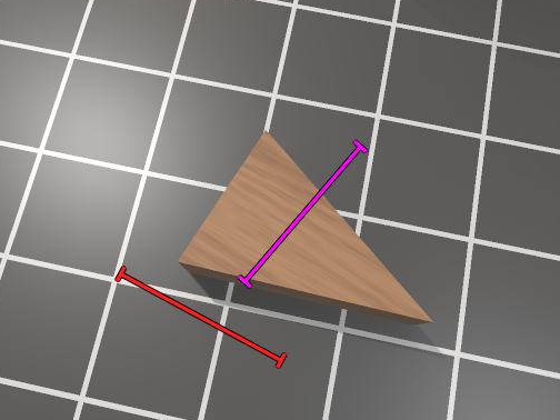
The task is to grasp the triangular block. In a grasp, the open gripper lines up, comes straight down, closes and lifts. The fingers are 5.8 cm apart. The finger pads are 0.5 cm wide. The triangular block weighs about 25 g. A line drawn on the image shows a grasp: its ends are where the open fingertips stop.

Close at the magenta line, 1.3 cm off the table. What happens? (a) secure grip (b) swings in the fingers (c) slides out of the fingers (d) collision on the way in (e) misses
d
